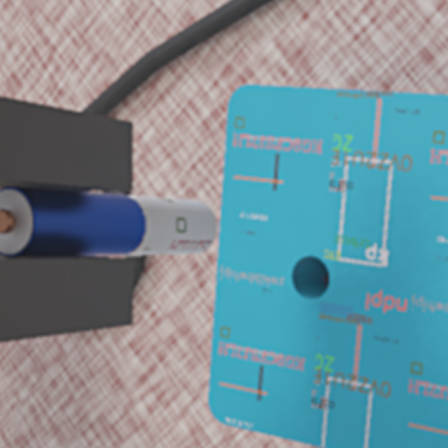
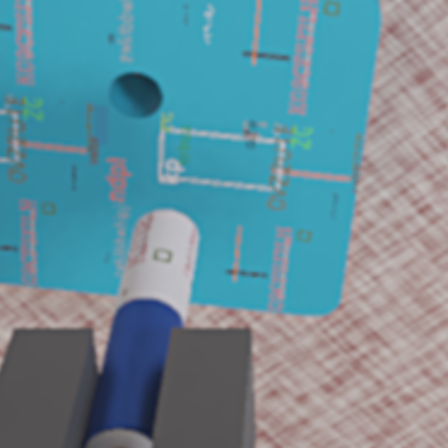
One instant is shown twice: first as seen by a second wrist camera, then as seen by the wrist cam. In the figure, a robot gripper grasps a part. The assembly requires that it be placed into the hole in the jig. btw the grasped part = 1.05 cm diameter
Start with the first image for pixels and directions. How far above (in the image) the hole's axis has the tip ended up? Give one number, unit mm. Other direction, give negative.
13

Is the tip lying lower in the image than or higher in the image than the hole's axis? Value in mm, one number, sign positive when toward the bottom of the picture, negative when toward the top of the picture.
-13

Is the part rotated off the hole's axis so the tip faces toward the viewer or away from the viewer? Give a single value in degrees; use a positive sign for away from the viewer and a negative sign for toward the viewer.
0

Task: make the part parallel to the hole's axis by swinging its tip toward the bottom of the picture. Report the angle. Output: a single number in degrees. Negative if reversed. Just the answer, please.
-2

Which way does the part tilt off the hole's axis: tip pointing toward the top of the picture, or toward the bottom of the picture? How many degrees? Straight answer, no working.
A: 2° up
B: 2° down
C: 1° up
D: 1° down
B
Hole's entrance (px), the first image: (310, 277)
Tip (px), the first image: (196, 227)
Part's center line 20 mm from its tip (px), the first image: (124, 225)
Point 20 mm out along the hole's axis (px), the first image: (266, 284)
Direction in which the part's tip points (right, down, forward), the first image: [0.37, -0.03, 0.93]
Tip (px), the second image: (166, 234)
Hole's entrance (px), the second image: (135, 95)
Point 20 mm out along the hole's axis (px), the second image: (115, 152)
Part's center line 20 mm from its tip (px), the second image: (148, 322)
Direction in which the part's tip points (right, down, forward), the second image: [0.00, -0.45, 0.89]
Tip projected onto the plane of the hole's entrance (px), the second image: (202, 94)
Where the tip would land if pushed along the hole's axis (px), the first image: (308, 223)
